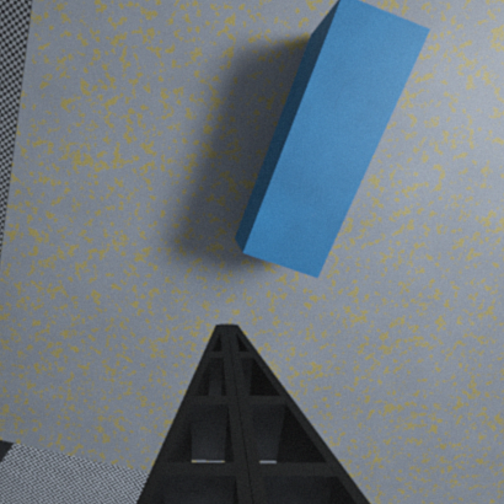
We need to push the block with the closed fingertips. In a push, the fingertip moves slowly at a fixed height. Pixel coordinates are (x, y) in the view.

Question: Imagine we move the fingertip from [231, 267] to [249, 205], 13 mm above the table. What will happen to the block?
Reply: It slides, and turns clockwise by about 5° (seen from above).
